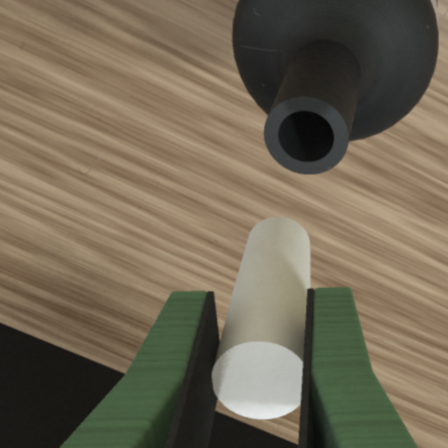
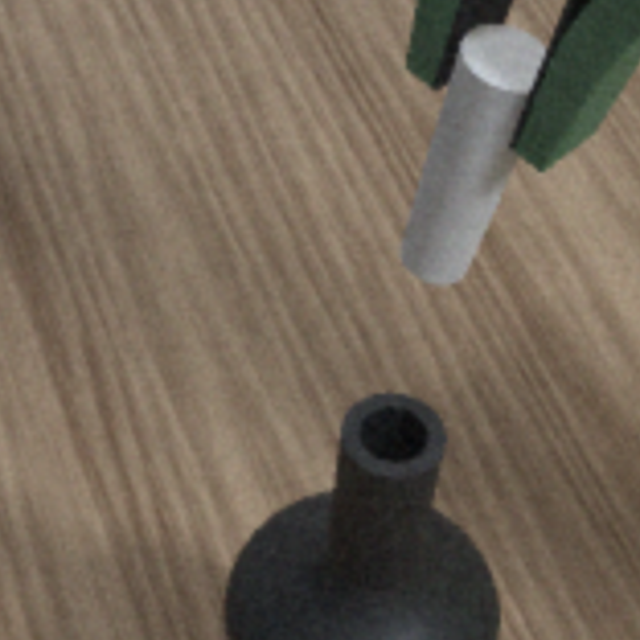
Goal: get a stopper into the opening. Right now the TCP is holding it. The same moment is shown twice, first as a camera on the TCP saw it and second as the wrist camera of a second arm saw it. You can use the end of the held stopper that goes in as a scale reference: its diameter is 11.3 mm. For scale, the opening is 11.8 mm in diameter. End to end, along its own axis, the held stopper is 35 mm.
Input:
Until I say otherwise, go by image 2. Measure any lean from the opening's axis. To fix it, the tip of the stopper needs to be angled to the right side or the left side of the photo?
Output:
It needs to be angled to the right side.
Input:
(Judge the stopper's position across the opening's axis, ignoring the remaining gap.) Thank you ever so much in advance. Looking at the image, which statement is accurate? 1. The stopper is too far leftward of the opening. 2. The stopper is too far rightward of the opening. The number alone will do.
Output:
2
